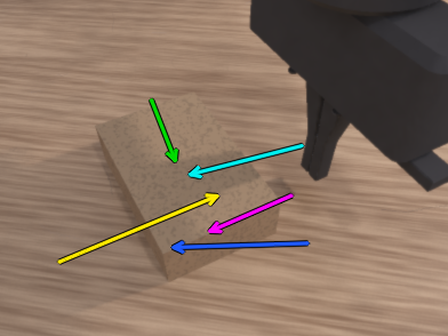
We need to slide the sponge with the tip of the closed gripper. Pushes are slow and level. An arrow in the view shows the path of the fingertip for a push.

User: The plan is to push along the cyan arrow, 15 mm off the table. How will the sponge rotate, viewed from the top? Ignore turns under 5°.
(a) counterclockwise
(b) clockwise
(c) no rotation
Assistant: c
